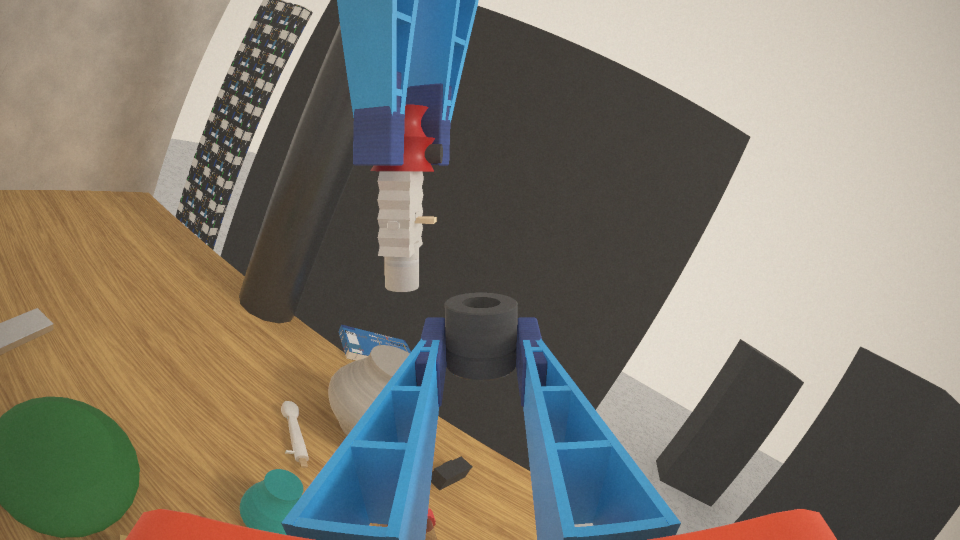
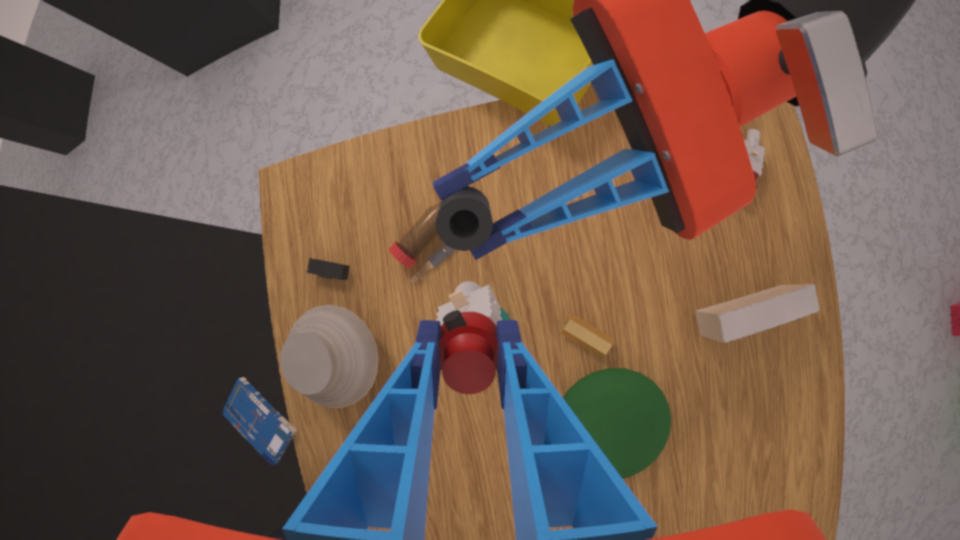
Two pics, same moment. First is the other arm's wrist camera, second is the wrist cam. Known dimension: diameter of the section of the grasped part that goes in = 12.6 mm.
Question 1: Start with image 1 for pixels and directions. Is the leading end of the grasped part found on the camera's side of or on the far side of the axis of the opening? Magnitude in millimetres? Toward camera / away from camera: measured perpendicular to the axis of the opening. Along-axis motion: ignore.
far side, 17 mm
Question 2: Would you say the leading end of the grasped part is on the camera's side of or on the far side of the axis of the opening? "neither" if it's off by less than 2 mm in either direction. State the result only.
far side
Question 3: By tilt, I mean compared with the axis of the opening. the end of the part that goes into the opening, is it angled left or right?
left
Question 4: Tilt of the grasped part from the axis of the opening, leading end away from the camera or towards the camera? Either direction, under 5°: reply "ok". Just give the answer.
ok
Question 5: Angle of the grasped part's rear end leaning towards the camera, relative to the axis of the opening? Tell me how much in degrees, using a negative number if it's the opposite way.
1
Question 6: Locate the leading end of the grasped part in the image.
(401, 287)
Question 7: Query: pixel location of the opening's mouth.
(481, 302)
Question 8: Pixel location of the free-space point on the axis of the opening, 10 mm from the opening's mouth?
(481, 273)
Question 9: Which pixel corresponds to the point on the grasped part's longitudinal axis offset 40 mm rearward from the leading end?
(402, 177)
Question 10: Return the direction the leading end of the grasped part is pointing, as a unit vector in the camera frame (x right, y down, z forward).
[-0.04, 0.97, 0.24]
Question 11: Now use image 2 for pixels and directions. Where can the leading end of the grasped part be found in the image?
(468, 294)
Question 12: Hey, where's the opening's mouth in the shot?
(464, 224)
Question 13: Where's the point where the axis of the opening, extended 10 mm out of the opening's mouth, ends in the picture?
(464, 230)
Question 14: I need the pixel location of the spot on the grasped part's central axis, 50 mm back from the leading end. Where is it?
(468, 349)
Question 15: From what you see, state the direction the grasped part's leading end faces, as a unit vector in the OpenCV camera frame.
[-0.03, -0.34, 0.94]
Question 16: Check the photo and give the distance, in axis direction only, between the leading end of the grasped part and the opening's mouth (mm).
1 mm
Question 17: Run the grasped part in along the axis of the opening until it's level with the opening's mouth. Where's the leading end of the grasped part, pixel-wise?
(468, 292)
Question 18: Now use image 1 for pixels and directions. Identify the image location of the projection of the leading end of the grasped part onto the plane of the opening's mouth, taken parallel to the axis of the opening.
(402, 290)
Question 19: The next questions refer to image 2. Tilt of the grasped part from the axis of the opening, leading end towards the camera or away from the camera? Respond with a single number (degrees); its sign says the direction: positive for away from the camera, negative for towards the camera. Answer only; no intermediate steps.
2
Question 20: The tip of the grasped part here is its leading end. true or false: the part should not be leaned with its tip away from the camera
true
